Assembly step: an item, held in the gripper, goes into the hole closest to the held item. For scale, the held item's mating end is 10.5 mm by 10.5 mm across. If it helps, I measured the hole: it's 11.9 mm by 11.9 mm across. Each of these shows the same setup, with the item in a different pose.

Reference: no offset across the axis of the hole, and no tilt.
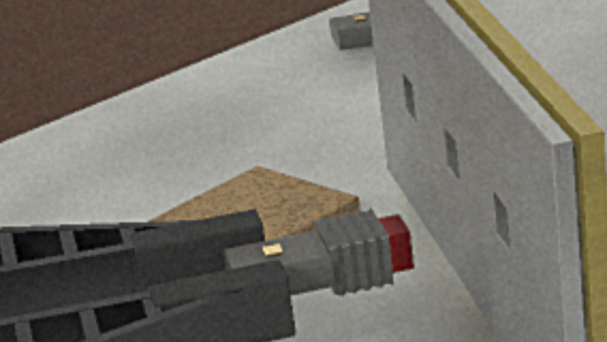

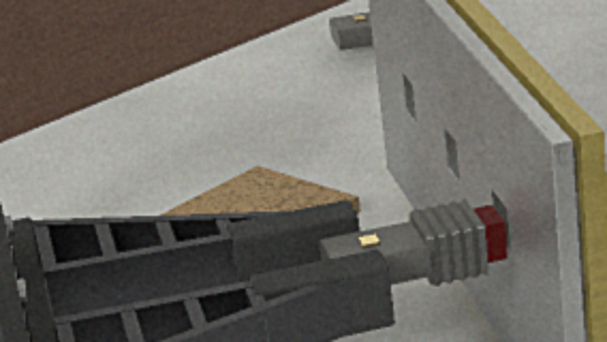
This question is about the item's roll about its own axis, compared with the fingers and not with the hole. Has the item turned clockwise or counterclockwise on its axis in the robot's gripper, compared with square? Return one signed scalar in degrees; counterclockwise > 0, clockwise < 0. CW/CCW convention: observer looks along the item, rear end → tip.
0
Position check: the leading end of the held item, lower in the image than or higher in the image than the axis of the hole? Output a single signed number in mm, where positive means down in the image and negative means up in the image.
2.5
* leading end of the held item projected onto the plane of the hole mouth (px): x=507, y=230

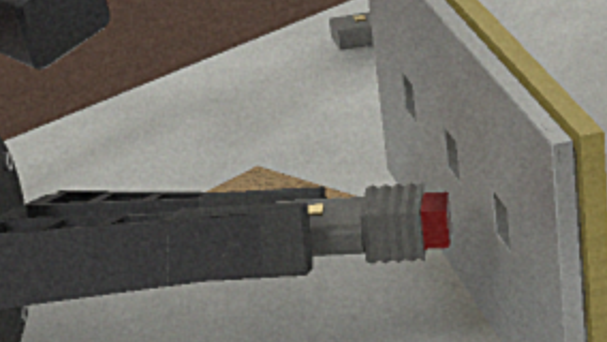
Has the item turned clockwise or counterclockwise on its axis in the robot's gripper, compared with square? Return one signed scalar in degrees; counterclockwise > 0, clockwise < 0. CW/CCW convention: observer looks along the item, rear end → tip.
-19
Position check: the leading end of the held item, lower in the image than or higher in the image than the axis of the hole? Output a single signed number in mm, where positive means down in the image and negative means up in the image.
-3.0
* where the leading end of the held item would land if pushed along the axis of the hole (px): x=499, y=209

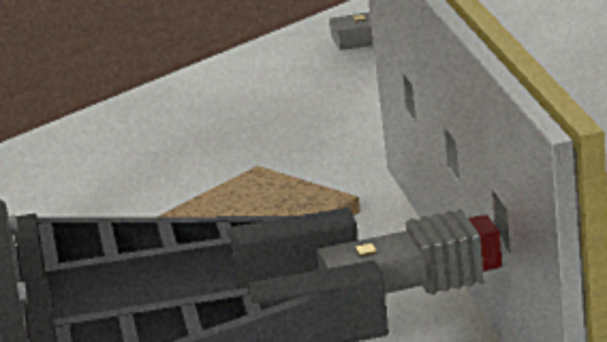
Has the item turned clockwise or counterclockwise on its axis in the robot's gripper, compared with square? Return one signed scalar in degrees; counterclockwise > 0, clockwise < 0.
2
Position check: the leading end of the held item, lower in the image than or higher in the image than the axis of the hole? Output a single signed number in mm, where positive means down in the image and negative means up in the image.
4.4
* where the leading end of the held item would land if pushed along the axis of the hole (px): x=502, y=238

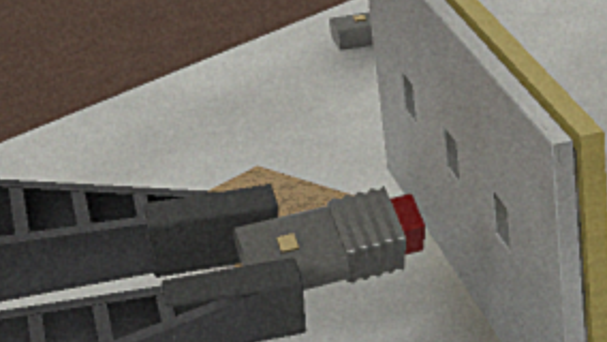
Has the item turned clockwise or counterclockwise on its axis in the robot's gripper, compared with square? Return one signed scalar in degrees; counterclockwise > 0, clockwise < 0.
-17
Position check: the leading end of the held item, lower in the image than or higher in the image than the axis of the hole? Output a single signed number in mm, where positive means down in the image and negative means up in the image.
-4.1
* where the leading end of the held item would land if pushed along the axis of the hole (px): x=499, y=204
